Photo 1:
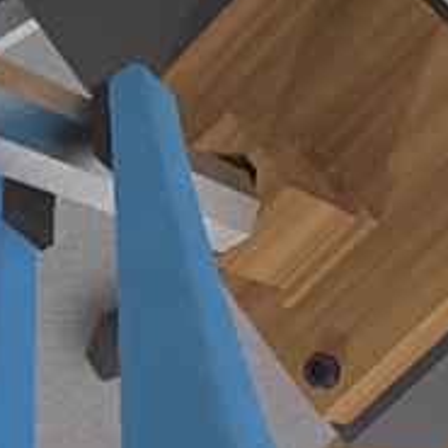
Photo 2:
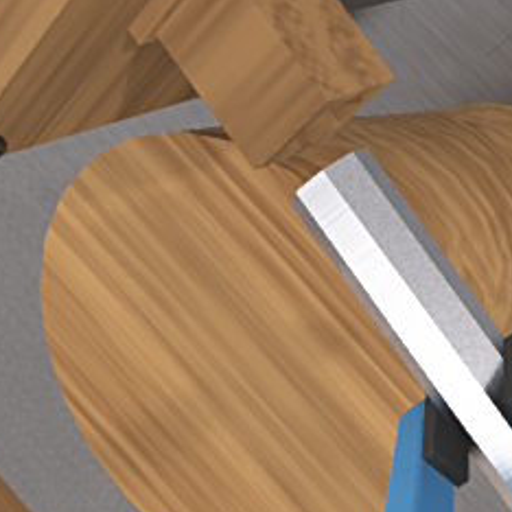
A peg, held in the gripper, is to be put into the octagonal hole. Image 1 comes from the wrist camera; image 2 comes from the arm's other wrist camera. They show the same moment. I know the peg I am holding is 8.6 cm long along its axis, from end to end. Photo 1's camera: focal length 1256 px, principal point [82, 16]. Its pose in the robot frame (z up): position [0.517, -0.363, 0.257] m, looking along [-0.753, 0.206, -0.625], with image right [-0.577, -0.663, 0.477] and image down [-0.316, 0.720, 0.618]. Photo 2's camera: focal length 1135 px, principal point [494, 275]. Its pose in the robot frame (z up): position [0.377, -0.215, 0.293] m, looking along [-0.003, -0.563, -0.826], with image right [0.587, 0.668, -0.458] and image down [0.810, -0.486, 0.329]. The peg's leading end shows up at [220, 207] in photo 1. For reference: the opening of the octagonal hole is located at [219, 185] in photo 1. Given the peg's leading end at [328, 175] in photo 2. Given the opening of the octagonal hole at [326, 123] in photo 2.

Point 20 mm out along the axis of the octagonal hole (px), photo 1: [153, 157]
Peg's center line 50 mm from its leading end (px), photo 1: [20, 125]
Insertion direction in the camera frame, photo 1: [0.58, 0.32, 0.75]
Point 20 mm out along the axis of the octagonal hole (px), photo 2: [404, 232]
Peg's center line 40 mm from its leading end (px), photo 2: [491, 400]
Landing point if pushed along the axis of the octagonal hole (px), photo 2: [298, 134]
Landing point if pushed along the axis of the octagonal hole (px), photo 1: [243, 217]
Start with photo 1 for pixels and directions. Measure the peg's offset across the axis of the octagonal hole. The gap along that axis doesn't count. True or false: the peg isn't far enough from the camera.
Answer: True
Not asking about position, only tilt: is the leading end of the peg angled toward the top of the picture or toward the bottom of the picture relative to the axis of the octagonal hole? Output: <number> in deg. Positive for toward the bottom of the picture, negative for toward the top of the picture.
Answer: 0
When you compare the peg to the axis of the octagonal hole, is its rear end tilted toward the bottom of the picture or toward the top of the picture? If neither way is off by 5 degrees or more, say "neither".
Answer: neither
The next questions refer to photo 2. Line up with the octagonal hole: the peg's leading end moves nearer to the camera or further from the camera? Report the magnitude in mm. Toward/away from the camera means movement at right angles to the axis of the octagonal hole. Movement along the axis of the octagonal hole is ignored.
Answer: Further, 6 mm
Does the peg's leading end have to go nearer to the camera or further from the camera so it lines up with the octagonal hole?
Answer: Further
